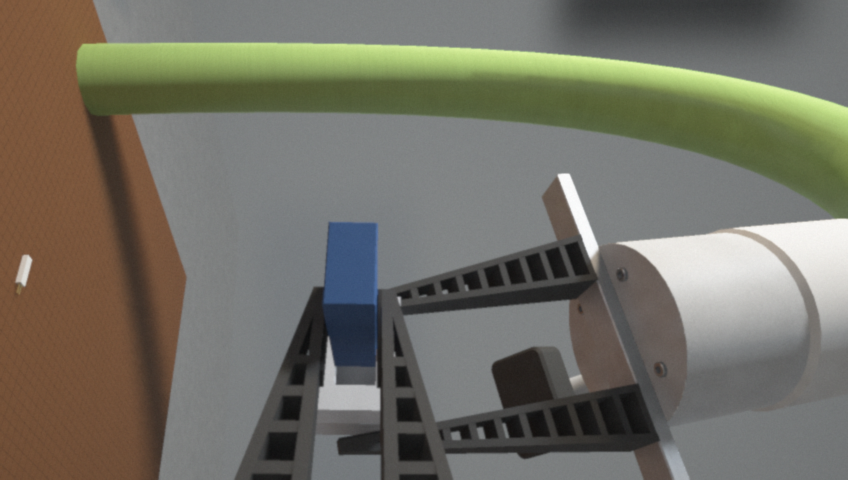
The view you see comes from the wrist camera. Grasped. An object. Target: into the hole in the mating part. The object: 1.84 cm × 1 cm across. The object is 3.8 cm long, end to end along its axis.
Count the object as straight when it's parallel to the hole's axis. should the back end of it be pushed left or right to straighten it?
right
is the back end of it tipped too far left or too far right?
left
